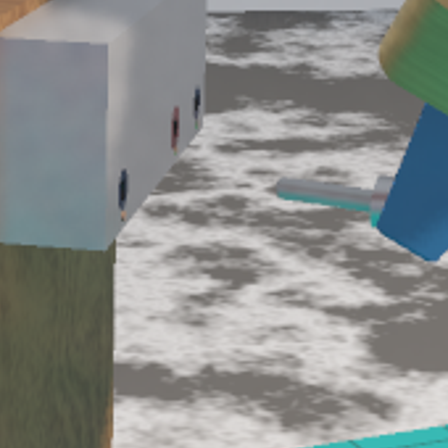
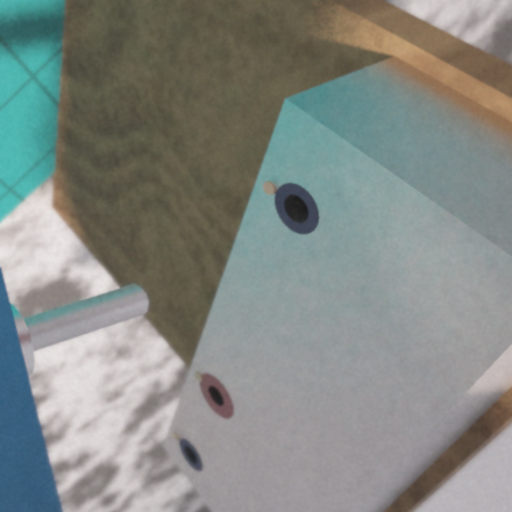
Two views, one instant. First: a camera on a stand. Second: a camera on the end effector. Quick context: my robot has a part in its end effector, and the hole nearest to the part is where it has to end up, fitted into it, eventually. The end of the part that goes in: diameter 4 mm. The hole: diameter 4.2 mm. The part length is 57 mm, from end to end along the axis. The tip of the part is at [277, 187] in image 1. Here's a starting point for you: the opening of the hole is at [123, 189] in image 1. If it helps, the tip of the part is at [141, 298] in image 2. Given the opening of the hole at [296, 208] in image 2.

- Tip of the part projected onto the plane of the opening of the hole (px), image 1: [123, 176]

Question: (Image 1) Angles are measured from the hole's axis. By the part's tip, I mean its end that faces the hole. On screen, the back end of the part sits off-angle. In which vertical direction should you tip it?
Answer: Up
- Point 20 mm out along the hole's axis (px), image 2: [180, 261]
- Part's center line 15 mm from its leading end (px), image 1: [360, 199]
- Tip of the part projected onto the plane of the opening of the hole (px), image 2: [309, 220]

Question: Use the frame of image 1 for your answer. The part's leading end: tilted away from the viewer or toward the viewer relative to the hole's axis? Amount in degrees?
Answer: Away, 8°
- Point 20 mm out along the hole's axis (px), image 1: [232, 197]
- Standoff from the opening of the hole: 28 mm

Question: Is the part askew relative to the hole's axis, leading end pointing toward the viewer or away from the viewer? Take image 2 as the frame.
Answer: Away

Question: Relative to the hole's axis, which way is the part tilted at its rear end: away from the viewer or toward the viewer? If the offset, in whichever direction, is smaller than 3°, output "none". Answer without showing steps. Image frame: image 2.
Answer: Toward
